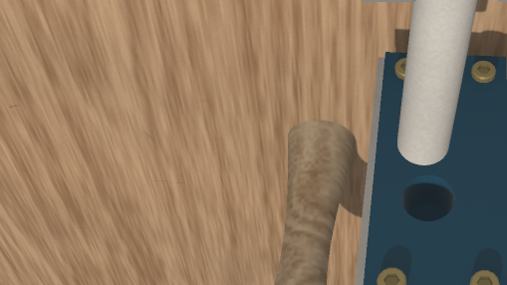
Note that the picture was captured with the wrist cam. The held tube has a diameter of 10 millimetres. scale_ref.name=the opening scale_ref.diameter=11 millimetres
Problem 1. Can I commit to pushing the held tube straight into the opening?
No. Tilt the held tube's tail end 4° left, pivoting on its tip. Shift the held tube 1.3 mm right. Then push it straight in.
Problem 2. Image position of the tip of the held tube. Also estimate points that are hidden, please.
(423, 143)
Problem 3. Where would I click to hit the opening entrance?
(428, 197)
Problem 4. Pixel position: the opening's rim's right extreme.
(454, 198)
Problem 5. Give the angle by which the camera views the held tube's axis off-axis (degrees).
34°
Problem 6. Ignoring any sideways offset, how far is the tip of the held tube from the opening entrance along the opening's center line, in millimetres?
19.7 mm
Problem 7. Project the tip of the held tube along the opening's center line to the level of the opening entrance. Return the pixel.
(422, 196)
